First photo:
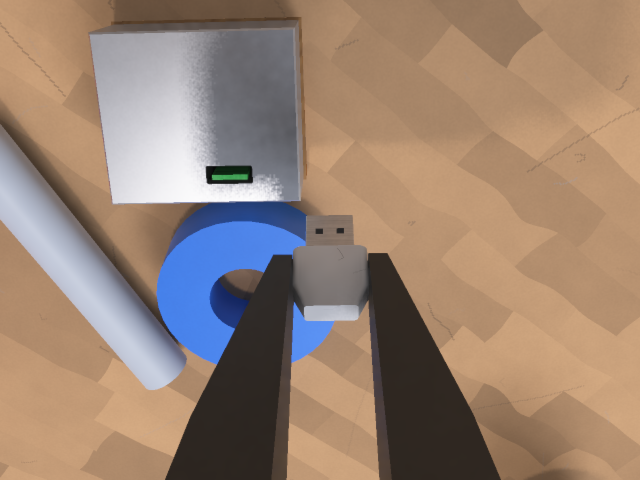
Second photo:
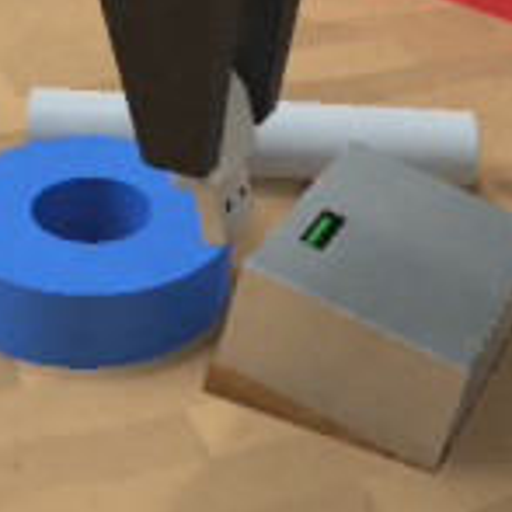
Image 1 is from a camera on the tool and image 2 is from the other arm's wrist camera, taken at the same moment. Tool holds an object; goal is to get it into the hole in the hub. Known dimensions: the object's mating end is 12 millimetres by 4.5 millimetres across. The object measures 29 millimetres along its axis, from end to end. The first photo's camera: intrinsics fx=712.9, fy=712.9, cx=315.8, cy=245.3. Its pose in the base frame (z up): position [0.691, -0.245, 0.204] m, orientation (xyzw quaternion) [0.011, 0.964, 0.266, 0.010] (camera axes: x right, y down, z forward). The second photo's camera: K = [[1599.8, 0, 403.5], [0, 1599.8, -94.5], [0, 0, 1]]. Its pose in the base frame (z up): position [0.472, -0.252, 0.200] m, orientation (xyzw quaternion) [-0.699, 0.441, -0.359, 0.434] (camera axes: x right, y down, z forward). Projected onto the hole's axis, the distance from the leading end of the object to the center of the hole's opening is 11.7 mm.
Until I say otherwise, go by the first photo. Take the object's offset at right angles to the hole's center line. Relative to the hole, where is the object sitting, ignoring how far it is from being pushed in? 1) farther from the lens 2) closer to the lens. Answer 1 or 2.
1
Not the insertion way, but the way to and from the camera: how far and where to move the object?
2.6 mm closer to the camera
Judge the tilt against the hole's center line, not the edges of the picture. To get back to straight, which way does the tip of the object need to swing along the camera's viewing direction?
Away from the camera
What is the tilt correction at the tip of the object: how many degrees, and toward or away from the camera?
26° away from the camera
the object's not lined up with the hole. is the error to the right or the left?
to the right
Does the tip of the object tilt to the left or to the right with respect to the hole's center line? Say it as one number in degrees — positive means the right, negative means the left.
-7
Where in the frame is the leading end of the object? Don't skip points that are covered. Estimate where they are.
[329, 220]
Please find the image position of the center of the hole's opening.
[229, 174]
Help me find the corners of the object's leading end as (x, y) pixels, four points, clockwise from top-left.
[305, 215], [352, 214], [352, 225], [306, 226]
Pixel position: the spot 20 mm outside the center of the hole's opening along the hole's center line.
[218, 198]
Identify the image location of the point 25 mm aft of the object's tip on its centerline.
[331, 298]
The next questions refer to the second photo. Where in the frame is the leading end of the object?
[231, 228]
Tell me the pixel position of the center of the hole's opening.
[323, 229]
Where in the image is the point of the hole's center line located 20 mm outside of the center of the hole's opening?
[349, 144]
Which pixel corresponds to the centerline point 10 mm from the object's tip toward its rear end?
[219, 176]
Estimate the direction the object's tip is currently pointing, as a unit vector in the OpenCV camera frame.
[0.18, 0.95, 0.26]
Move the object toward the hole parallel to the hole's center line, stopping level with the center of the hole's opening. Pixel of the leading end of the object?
[216, 280]
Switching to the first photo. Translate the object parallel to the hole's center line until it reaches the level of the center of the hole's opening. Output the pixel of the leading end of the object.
[329, 205]
